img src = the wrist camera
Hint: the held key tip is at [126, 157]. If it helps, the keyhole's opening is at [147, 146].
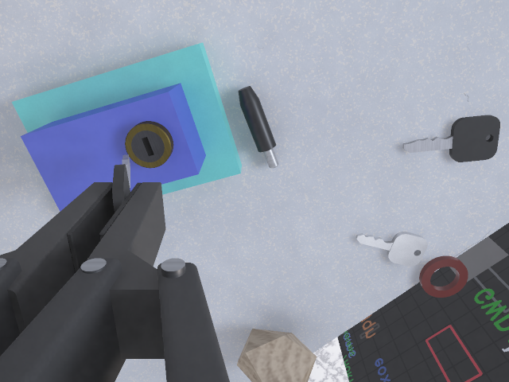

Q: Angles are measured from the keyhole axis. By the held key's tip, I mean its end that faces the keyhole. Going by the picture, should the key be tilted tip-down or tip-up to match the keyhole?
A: tip-down

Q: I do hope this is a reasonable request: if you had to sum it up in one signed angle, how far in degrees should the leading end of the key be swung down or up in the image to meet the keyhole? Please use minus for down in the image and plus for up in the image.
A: -8.8°

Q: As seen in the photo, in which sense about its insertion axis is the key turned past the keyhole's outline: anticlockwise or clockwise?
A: clockwise

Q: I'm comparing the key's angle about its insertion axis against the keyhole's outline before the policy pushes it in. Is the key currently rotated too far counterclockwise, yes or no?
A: No.

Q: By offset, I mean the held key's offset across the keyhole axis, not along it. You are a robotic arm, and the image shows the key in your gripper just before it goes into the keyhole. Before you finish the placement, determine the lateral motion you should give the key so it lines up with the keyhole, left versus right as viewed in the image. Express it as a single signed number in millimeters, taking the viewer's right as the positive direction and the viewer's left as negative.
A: +6 mm

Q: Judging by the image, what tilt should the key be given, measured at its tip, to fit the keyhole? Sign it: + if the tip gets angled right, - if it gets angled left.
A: 15.0°

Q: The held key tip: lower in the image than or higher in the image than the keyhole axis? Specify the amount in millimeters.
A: Lower, 2 mm

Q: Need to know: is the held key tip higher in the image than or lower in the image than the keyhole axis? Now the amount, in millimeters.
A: Lower, 2 mm
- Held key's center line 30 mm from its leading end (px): [125, 197]
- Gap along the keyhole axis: 9 mm
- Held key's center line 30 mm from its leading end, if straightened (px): [97, 186]
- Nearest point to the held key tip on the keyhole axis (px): [141, 153]
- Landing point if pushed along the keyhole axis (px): [133, 150]
